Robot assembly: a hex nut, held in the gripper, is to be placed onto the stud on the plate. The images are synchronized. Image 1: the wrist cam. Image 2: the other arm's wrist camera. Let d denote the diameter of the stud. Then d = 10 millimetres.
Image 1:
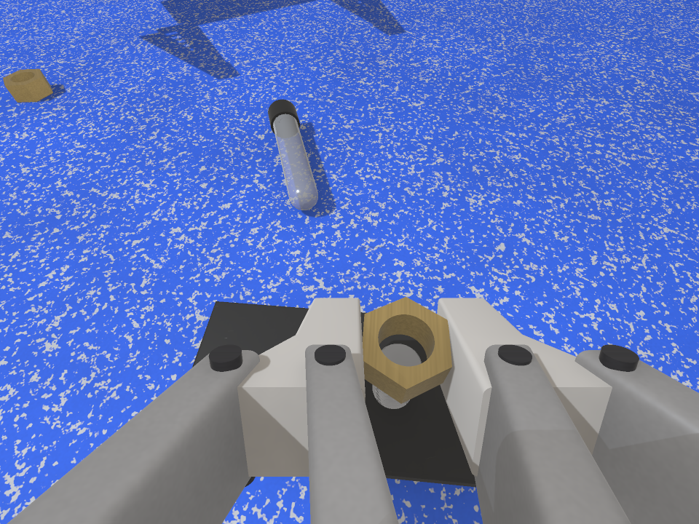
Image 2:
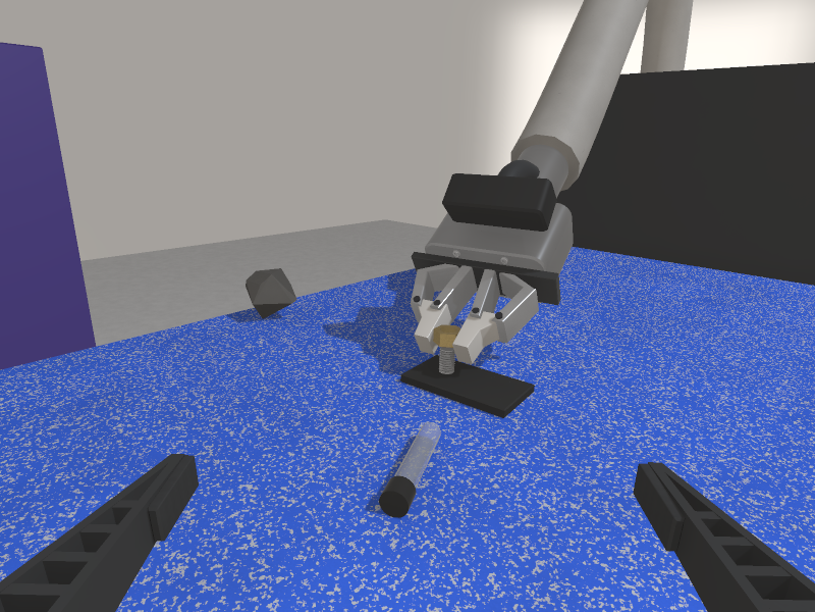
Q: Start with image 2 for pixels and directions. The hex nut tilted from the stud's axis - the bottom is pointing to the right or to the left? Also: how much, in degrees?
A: 0°
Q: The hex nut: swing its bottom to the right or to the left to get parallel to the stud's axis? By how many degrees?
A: 0°
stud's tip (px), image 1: (399, 364)
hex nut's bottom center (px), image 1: (401, 357)
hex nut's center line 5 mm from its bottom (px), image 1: (404, 347)
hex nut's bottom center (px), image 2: (447, 342)
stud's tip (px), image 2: (447, 348)
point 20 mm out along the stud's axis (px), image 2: (449, 317)
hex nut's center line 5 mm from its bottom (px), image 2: (448, 335)
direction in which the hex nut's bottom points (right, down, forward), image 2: [-0.03, 0.95, 0.31]
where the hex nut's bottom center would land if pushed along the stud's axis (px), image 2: (447, 348)
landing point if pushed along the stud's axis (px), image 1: (399, 364)
